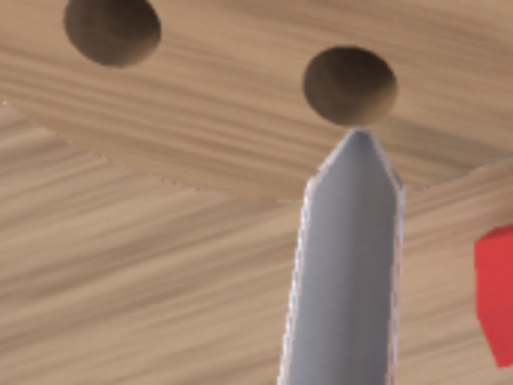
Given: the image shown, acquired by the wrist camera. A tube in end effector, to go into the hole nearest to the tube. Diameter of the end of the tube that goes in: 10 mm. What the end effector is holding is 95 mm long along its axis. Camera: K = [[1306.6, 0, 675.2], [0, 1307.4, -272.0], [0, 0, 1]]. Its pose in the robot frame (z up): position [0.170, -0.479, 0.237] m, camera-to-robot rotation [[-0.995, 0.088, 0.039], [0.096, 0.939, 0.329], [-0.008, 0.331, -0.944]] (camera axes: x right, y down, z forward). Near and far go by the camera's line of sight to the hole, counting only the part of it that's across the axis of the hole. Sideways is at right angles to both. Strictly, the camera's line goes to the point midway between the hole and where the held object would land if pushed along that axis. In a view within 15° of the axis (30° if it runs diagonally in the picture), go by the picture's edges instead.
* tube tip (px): [360, 133]
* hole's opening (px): [350, 87]
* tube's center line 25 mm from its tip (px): [342, 323]
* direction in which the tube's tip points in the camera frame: [-0.15, -0.43, 0.89]
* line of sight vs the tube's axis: 42°
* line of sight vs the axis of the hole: 37°
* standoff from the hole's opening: 2 mm
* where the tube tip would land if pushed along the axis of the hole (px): [365, 122]
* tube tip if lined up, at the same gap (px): [345, 98]
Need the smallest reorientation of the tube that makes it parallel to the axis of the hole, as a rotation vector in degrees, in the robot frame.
[7, 8, 0]
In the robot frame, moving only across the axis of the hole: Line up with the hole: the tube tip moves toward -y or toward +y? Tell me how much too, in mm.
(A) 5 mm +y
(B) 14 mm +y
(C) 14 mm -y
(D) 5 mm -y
D
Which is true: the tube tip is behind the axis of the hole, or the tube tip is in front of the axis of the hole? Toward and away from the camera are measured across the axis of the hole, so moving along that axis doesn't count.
behind
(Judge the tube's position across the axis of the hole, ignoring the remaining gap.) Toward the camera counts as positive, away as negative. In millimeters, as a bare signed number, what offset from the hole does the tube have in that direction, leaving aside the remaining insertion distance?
-4
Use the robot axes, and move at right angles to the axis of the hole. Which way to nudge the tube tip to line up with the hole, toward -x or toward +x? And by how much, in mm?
+x, 1 mm
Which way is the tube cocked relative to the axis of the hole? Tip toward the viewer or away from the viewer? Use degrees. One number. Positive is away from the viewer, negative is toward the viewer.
-2
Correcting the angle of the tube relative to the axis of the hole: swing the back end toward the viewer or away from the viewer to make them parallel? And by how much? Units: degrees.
toward, 2°
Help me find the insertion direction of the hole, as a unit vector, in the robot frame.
[0.00, 0.00, -1.00]
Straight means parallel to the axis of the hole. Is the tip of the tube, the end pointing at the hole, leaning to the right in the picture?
No
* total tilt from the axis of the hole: 11°
